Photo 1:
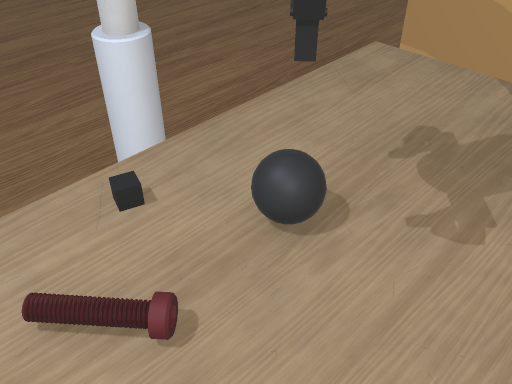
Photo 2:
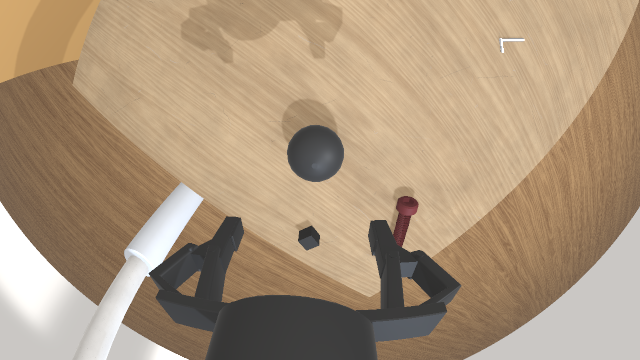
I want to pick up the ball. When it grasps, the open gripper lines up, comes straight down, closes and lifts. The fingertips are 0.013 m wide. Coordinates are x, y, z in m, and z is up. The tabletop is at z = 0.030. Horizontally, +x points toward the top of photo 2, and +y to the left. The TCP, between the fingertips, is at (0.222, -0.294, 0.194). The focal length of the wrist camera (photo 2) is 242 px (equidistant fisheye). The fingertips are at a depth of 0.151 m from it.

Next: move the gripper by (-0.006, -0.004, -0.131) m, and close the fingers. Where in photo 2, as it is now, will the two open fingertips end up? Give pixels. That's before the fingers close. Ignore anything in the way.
(280, 153) and (353, 154)

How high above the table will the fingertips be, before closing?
0.033 m

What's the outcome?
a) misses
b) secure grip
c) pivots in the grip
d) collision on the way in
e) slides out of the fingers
b

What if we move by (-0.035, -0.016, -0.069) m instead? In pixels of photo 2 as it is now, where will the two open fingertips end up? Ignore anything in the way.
(284, 208) and (369, 209)

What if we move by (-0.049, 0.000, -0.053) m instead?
(267, 229) and (354, 231)

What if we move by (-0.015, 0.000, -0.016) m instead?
(252, 227) and (363, 229)

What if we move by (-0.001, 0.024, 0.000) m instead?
(210, 223) and (331, 229)

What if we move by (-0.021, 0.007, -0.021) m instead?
(246, 228) and (353, 231)

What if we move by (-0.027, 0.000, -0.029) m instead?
(258, 227) and (359, 230)

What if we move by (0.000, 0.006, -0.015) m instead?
(241, 210) and (357, 213)
